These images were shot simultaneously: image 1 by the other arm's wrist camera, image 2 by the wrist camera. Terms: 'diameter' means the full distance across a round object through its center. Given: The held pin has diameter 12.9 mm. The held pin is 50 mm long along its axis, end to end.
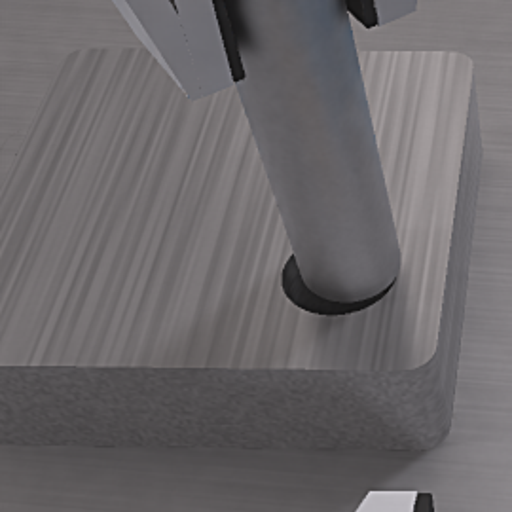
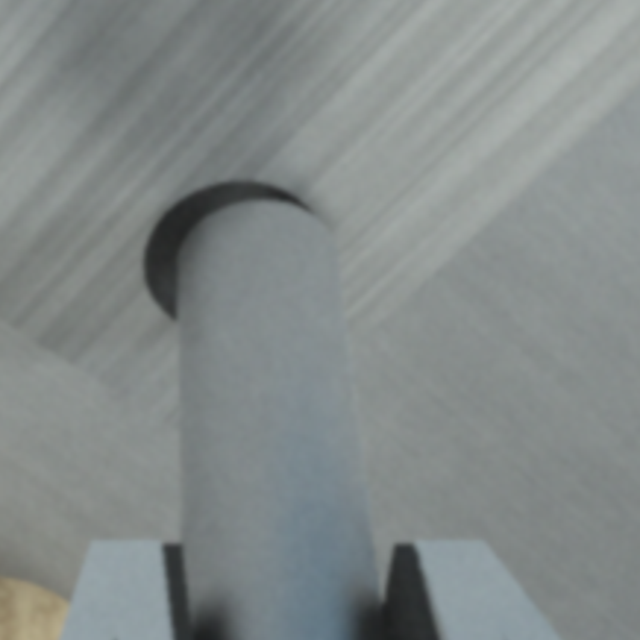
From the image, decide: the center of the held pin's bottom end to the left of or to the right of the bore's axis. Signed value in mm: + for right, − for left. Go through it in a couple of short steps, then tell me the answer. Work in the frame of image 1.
Tip at (350, 261), bore at (339, 272)
Gap along the axis ≈ 0.8 mm
Pushed straight in, it lands at (351, 266)
Its miss has a component of 13.4 px right
Scale that way ≈ 7.96 px/mm
Offset = 13.4 / 7.96 = 1.7 mm
=> 1.7
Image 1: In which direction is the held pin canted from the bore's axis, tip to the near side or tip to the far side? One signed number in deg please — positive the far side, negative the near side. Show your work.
If it were straight, the held pin would be seen about 47° from end-on
It's seen about 40° from end-on
Its rear end leans 47 - 40 = 7° to the near side, so its tip points to the far side
=> 7
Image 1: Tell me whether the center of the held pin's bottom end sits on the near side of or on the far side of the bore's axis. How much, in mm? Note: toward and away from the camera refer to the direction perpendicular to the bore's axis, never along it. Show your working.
Image 1: tip at (350, 261), bore at (339, 272)
Image 2: tip at (257, 266), bore at (234, 260)
Let g be the gap along the axis, d the offset away from image 1's camera, and s the offset to the right in image 1
s ≈ 1.7 mm
In image 1 it looks 1.0 mm out along the axis: 0.72 g + 0.69 d - 0.01 s = 1.0
In image 2 it looks 0.8 mm out along the axis: 0.55 g - 0.7 d + 0.45 s = 0.8
Solving: g = 0.8 mm, d = 0.6 mm
=> 0.6 mm to the far side
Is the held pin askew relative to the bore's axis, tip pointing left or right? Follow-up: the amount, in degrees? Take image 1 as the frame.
1° right
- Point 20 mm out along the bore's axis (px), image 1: (307, 147)
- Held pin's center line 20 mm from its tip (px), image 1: (318, 148)
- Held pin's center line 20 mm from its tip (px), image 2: (269, 440)
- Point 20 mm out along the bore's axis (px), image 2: (261, 413)
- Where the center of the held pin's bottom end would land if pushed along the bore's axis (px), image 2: (256, 260)
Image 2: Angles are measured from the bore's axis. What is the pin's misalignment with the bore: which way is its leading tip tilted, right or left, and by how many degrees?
Right, 4 degrees
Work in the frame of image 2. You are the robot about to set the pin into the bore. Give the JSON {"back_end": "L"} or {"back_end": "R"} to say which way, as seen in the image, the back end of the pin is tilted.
{"back_end": "L"}
